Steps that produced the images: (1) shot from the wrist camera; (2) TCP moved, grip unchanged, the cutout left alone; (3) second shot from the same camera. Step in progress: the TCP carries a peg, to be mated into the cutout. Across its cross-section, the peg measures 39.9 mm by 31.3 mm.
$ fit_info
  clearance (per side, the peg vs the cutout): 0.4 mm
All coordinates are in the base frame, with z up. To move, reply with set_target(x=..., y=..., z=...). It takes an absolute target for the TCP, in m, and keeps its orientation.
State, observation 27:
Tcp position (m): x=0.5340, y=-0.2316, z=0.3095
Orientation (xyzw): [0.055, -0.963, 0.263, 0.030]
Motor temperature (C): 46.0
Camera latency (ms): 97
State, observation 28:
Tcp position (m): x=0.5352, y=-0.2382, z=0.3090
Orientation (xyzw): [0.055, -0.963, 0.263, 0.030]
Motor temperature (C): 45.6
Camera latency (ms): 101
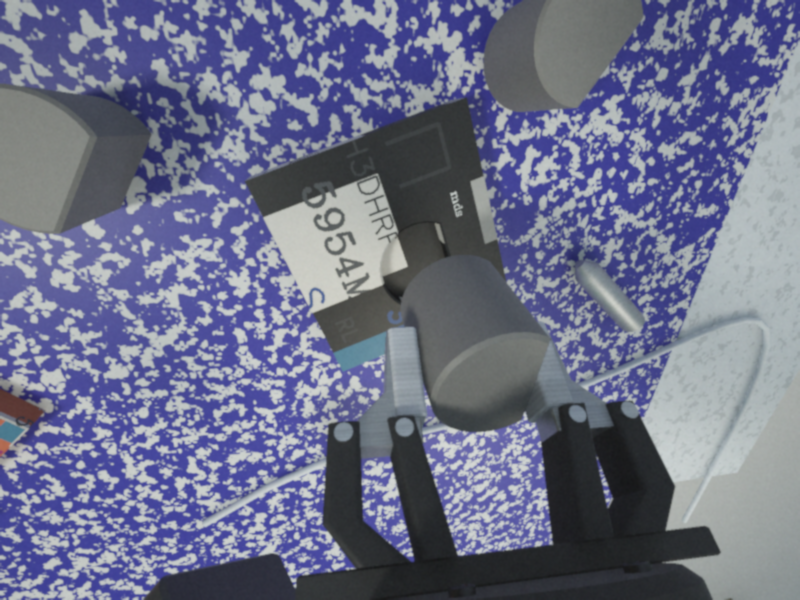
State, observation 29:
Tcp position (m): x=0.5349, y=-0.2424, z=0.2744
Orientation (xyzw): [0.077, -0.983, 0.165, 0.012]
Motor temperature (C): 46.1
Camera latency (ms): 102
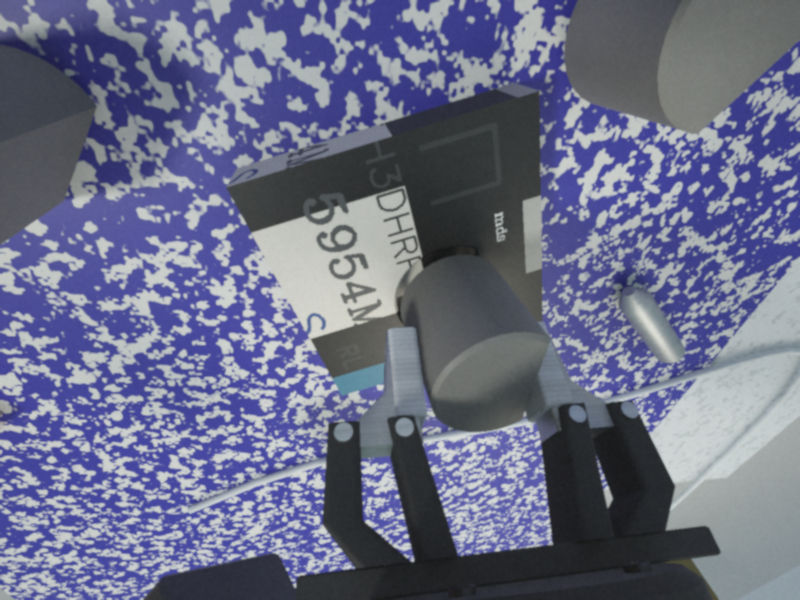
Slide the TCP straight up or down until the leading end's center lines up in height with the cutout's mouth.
set_target(x=0.5349, y=-0.2424, z=0.2712)

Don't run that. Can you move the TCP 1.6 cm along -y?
set_target(x=0.5349, y=-0.2584, z=0.2744)
